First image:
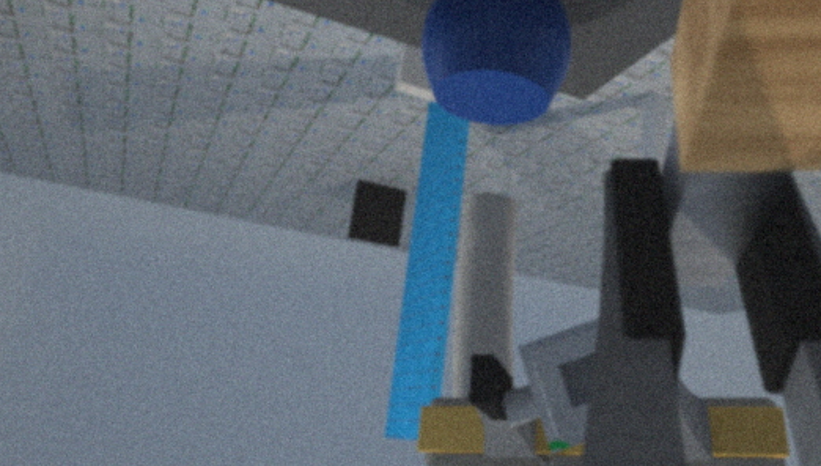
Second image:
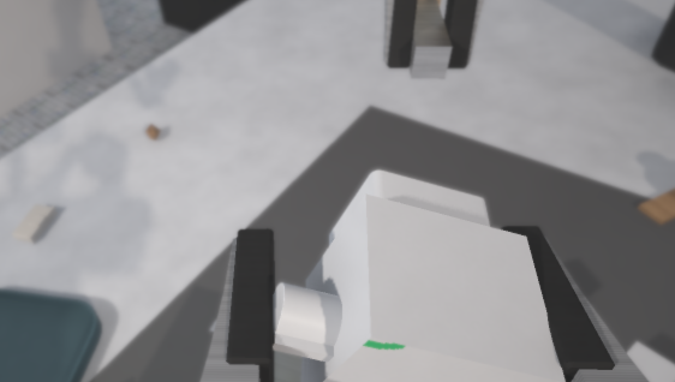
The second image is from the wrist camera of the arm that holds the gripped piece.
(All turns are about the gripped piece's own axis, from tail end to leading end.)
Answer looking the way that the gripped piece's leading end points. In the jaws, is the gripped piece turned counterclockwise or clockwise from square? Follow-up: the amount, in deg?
18.3° clockwise
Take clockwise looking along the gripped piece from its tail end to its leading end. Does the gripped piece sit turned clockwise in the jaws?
yes
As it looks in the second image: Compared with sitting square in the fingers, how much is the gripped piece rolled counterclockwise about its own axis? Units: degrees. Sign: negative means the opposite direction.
-18.3
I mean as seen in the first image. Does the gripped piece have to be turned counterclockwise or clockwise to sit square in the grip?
clockwise
